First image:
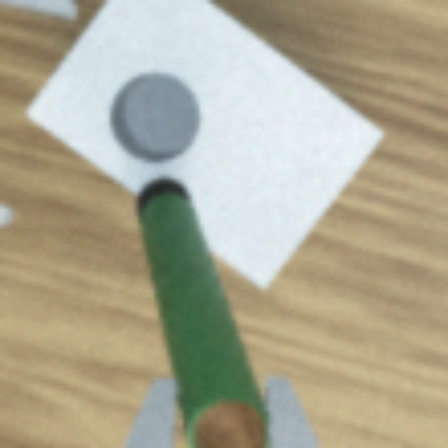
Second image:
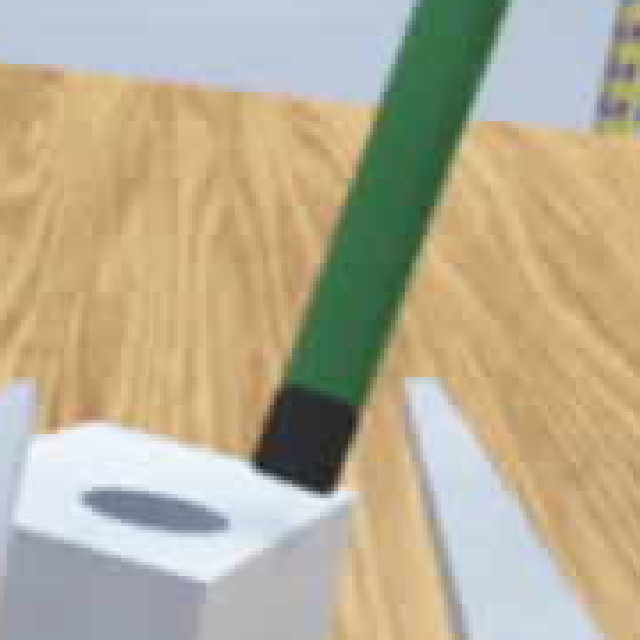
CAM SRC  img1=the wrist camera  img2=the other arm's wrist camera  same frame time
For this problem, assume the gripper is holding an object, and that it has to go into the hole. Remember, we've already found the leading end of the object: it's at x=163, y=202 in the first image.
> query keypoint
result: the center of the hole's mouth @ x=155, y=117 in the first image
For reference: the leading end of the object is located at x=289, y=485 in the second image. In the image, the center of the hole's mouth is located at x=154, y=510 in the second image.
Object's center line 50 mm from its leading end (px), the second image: x=417, y=129
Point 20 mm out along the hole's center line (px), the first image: x=147, y=120
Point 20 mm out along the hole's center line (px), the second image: x=184, y=358
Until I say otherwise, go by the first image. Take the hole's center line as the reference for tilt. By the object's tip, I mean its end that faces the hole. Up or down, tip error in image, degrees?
Up 12°
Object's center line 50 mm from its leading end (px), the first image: x=188, y=289
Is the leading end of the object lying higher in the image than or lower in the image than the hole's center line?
Lower
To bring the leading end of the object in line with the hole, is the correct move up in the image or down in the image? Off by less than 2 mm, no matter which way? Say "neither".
Up
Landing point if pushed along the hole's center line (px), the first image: x=164, y=200
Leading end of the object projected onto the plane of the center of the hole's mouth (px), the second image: x=282, y=521
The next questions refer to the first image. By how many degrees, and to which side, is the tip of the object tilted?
9° to the left
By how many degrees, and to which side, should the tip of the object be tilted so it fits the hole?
9° to the right
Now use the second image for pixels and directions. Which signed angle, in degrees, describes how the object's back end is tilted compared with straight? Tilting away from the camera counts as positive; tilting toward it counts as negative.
+13°
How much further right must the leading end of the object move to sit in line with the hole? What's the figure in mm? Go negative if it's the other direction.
-16.4
